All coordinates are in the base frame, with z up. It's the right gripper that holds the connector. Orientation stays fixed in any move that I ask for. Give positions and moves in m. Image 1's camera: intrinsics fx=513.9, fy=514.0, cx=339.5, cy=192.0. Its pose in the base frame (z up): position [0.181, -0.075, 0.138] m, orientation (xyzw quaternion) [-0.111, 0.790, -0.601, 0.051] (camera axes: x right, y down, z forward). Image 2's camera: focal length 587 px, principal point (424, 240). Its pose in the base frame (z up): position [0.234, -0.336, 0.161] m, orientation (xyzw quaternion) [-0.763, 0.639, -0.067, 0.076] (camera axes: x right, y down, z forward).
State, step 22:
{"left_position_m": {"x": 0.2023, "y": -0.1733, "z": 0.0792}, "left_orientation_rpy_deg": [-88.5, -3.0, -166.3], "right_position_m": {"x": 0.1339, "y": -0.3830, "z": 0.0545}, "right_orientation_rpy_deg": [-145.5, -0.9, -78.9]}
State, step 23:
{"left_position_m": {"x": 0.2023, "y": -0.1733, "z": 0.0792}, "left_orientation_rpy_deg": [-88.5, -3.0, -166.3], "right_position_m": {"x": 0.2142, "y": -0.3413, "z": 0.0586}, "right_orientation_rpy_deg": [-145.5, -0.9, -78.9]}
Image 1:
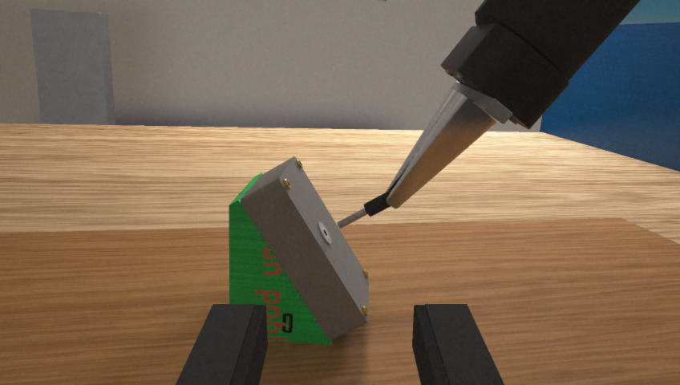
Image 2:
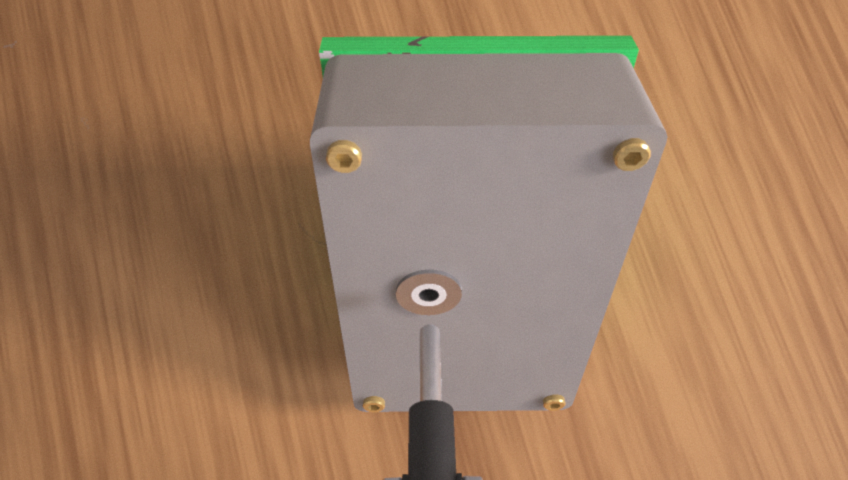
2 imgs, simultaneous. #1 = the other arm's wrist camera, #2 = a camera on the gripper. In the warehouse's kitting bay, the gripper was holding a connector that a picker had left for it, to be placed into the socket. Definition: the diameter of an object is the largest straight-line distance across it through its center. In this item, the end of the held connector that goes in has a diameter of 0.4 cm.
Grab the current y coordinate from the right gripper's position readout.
-0.3413 m
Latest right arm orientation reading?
[-145.5, -0.9, -78.9]
